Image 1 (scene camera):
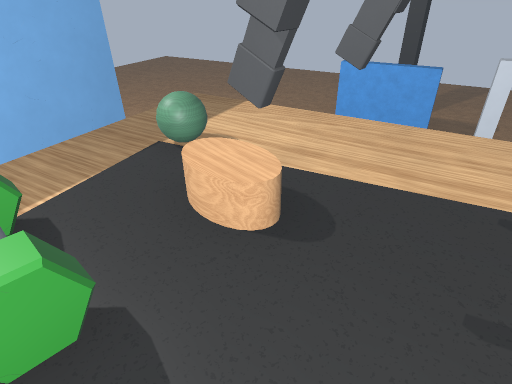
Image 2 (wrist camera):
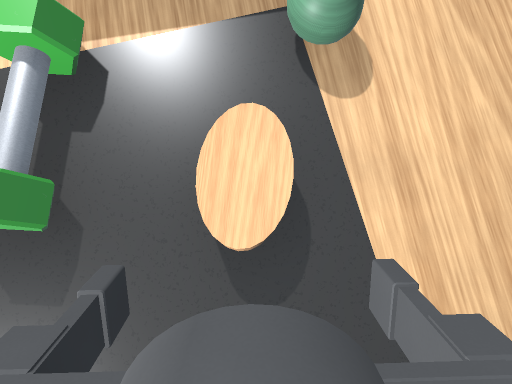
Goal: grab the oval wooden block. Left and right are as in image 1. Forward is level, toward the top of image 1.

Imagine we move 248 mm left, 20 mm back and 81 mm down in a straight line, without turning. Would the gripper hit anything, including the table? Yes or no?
No
